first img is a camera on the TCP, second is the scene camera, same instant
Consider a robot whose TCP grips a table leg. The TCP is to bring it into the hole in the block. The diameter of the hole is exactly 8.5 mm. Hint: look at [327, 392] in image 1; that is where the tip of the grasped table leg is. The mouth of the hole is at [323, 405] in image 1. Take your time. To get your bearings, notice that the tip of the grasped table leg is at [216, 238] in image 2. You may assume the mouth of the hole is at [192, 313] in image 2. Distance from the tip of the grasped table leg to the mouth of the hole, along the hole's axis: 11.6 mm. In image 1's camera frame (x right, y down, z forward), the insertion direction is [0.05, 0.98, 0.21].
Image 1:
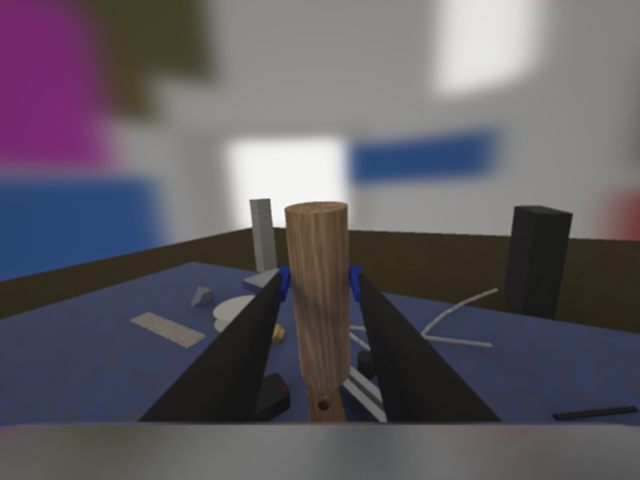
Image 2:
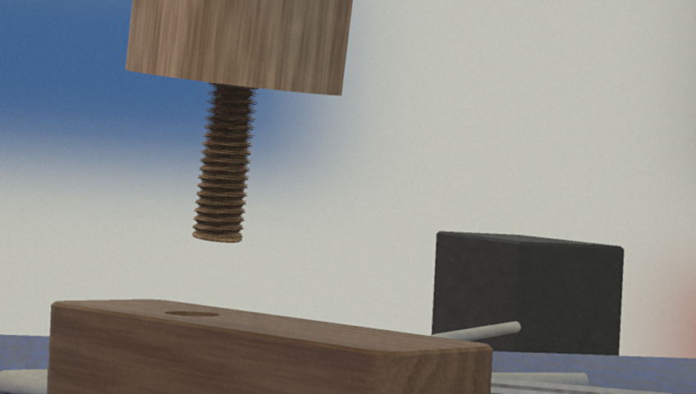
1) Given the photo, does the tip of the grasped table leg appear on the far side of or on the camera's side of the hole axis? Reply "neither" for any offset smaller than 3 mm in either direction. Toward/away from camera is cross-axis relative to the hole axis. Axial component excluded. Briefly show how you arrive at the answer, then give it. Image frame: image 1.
Image 1: lower end at [327, 392], hole at [323, 405]
Image 2: lower end at [216, 238], hole at [192, 313]
Let g be the gap along the axis, d the offset away from image 1's camera, and s the offset to the right in image 1
s ≈ 2.8 mm
In image 1 it looks 6.8 mm out along the axis: 0.68 g + 0.74 d - 0.01 s = 6.8
In image 2 it looks 11.6 mm out along the axis: 1.0 g + 0.07 d + 0.05 s = 11.6
Solving: g = 11.6 mm, d = -1.4 mm
=> neither
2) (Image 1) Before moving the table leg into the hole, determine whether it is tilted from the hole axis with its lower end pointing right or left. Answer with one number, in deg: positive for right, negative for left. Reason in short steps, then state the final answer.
Lower end at [327, 392]
50 mm back along its center line: [323, 334]
If it were straight, that would be at [324, 328]
The difference has a component of 0.7 px left
At about 1.57 px/mm, that's 0.7 / 1.57 = 0.4 mm
Its upper end leans asin(0.4 / 50) = 0° that way
=> 0
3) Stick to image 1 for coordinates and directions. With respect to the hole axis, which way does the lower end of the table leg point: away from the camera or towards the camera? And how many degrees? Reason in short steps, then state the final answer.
If it were straight, the table leg would be seen about 45° from end-on
It's seen about 38° from end-on
Its upper end leans 45 - 38 = 7° towards the camera, so its lower end points away from the camera
=> 7° away
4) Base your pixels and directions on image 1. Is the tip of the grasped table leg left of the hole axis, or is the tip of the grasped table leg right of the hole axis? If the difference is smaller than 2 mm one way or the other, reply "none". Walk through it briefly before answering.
Lower end at [327, 392], hole at [323, 405]
Gap along the axis ≈ 11.6 mm
Pushed straight in, it lands at [328, 406]
Its miss has a component of 4.0 px right
Scale that way ≈ 1.41 px/mm
Offset = 4.0 / 1.41 = 2.8 mm
=> right
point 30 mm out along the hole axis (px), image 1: [321, 368]
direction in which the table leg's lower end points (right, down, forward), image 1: [0.06, 0.94, 0.32]
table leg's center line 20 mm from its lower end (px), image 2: [231, 108]
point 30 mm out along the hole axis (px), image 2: [202, 116]
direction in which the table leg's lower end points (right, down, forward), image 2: [-0.12, 0.99, 0.10]
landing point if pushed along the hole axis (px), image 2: [212, 314]
